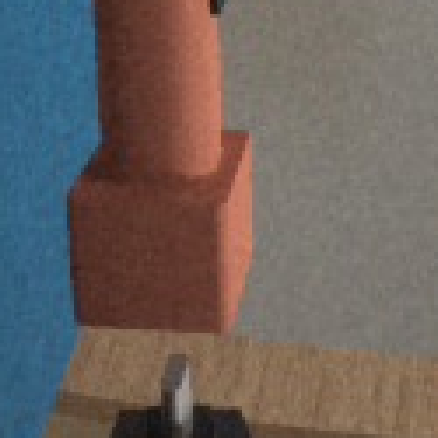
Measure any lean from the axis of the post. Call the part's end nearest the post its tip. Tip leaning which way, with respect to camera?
Toward the camera.
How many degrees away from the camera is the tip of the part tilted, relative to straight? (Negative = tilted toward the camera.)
-6.3°
